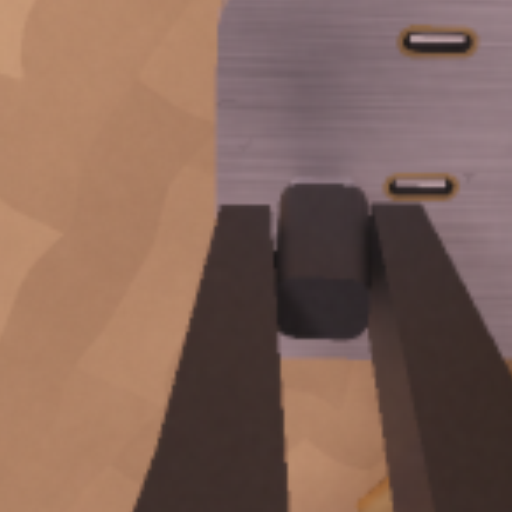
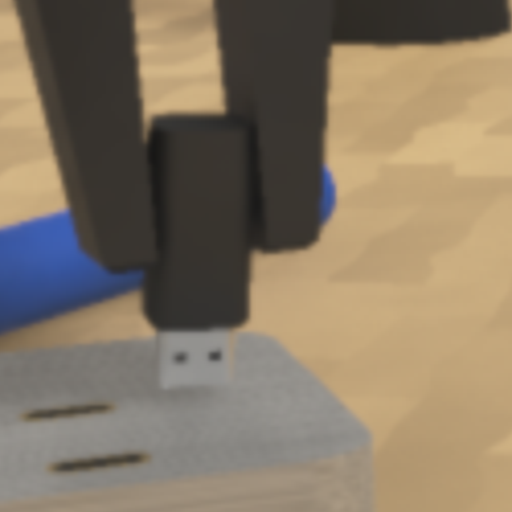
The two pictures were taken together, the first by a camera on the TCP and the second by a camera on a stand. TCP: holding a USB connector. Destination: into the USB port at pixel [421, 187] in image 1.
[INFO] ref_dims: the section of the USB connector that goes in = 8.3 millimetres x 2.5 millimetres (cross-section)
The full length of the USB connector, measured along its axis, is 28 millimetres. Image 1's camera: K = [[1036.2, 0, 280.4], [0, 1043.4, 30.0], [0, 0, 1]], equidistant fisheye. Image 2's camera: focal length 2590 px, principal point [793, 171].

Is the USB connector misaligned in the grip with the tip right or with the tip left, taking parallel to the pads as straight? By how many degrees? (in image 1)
5° right

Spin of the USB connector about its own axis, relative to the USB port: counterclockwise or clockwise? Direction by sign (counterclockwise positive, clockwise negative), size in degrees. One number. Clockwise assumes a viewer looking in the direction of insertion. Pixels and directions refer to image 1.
1

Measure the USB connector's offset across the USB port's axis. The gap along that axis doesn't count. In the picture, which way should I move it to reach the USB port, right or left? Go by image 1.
right

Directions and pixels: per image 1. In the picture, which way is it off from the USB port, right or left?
left

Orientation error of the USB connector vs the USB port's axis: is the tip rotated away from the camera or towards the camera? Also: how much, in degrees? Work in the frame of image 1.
7° away

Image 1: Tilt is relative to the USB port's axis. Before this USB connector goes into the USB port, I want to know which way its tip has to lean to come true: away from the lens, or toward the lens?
Toward the lens

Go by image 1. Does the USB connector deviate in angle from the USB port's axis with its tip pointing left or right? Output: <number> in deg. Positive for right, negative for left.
2

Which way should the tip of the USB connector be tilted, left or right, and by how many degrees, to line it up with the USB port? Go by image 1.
Left, 2 degrees

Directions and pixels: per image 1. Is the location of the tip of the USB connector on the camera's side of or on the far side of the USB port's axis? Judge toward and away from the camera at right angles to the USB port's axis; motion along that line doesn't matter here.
camera's side

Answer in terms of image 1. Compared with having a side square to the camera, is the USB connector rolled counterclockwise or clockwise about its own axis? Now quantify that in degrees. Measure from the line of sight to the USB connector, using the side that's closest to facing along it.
1° clockwise

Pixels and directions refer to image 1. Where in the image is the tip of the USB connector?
[323, 185]

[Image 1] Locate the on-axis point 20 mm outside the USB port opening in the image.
[443, 281]

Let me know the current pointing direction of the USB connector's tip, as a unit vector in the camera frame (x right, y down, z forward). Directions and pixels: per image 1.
[0.05, -0.31, 0.95]

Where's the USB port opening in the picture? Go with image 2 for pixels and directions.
[68, 412]

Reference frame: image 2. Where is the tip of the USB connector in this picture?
[193, 383]

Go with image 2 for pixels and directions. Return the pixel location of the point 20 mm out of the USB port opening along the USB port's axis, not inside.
[55, 223]

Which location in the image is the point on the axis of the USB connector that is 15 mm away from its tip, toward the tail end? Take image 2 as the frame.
[197, 246]

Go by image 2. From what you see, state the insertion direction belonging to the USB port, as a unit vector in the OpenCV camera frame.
[0.02, 0.98, 0.18]

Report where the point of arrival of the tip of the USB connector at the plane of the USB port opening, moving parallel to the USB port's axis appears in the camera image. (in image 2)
[194, 399]

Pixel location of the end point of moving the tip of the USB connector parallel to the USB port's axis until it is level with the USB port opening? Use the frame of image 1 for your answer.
[323, 178]
